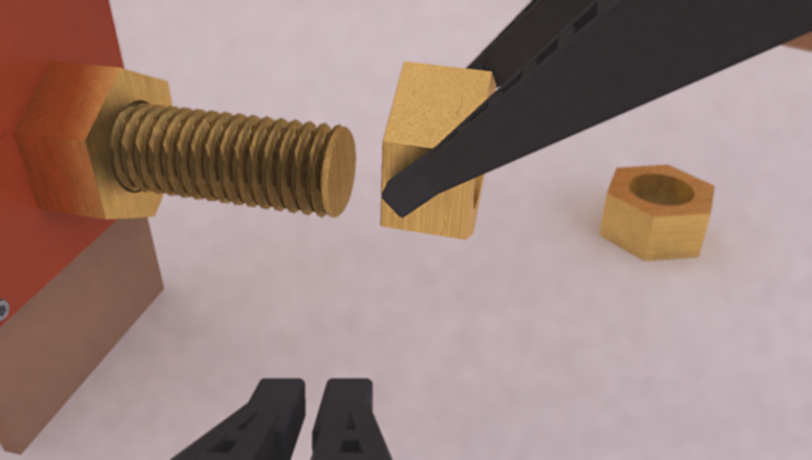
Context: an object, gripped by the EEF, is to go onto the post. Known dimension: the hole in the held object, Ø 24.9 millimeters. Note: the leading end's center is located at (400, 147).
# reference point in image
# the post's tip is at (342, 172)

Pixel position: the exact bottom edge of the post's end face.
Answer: (337, 215)
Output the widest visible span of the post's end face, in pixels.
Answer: 86
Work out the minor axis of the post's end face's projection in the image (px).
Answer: 26
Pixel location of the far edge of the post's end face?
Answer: (355, 173)
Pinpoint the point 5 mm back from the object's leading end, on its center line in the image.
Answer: (419, 149)
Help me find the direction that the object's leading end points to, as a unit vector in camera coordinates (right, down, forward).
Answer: [-0.97, -0.16, 0.16]
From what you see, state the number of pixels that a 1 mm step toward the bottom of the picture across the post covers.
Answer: 4.0
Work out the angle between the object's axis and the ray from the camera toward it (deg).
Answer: 80
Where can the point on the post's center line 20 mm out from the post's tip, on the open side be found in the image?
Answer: (420, 182)
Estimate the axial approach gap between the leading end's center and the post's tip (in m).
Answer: 0.014
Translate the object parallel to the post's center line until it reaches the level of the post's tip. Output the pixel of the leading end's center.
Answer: (346, 140)
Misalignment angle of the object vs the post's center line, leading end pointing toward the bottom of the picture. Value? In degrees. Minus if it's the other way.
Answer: -1
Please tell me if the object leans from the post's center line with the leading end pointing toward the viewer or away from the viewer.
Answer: toward
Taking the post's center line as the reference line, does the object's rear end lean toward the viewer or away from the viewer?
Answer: away
